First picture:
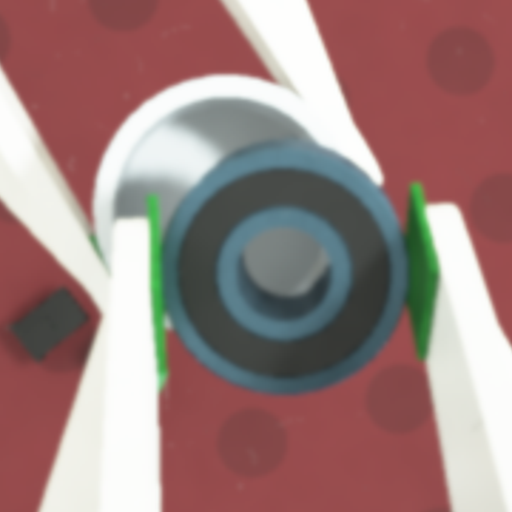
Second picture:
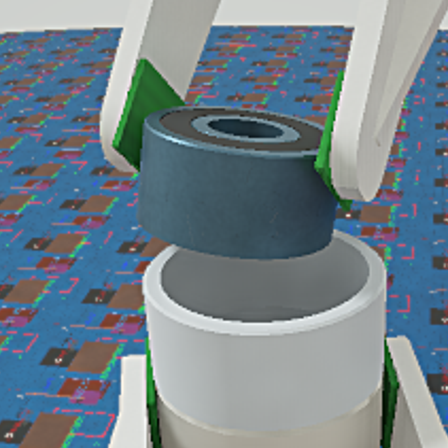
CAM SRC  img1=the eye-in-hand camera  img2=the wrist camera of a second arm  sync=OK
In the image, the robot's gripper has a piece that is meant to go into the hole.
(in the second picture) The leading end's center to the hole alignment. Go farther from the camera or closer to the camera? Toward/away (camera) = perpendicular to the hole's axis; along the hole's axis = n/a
closer
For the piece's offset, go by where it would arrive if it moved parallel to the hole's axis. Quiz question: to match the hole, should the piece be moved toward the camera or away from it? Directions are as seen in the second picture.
Toward it
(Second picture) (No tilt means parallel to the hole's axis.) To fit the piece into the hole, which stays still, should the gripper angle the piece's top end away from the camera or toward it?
Angle the top end 5.3 degrees toward the camera.
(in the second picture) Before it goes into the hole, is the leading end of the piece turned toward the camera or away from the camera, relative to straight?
toward
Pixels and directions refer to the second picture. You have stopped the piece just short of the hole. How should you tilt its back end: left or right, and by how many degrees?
Left, 9.5°
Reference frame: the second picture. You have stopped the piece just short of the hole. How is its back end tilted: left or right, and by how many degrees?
Right, 9.5°
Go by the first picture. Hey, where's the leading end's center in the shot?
[287, 253]
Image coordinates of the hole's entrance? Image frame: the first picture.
[227, 209]
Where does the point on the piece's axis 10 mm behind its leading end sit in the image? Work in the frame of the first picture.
[284, 267]
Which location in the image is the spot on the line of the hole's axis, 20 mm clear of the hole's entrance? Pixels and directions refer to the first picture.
[232, 205]
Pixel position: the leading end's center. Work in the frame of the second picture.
[234, 222]
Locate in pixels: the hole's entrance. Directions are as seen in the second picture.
[264, 269]
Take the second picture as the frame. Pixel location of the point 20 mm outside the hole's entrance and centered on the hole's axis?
[258, 133]
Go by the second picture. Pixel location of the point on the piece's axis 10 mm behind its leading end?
[242, 156]
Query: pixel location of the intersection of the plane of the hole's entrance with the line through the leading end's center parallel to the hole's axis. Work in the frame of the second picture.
[235, 245]
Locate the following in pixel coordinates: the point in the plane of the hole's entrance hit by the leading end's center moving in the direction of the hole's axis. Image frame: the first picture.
[285, 252]
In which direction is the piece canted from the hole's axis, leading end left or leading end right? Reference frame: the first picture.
right
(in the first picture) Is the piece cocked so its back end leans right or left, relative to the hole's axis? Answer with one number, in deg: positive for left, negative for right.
+5.9
